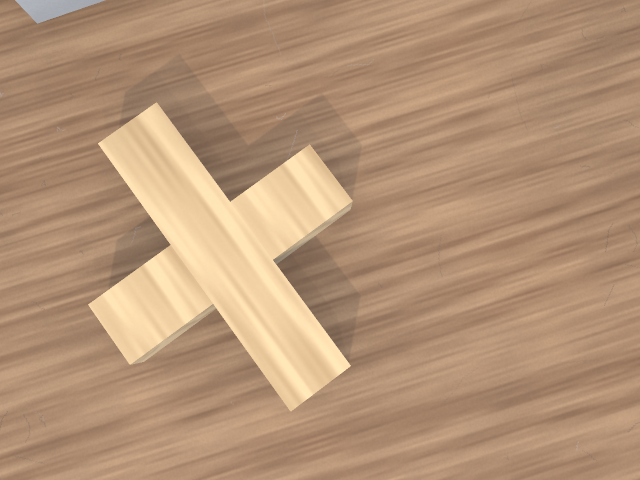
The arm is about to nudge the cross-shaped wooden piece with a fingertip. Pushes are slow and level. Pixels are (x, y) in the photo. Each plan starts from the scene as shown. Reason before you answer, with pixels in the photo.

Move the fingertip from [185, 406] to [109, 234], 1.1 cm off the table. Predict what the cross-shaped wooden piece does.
Center of mass: [225, 254]
Looking along the push, its line passes 3.4 cm left of the center of mass.
Pushing on the left turns it clockwise.
Answer: It slides, and turns clockwise by about 45° (seen from above).

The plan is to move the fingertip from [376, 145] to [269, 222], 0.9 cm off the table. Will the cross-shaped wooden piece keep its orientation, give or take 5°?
Center of mass: [225, 254]
The line of the push goes through the center of mass.
That leaves almost no lever to turn it.
Answer: Yes

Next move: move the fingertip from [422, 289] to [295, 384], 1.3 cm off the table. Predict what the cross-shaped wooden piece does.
Center of mass: [225, 254]
Looking along the push, its line passes 5.1 cm left of the center of mass.
Pushing on the left turns it clockwise.
Answer: It slides, and turns clockwise by about 15° (seen from above).

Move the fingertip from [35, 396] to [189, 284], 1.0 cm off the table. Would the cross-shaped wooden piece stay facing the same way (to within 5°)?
Center of mass: [225, 254]
Looking along the push, its line passes 0.1 cm right of the center of mass.
That leaves almost no lever to turn it.
Answer: Yes.

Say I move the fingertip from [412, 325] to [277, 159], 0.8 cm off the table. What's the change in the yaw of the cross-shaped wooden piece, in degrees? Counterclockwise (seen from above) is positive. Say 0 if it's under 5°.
Center of mass: [225, 254]
Looking along the push, its line passes 3.6 cm right of the center of mass.
Pushing on the right turns it counterclockwise.
Answer: 33
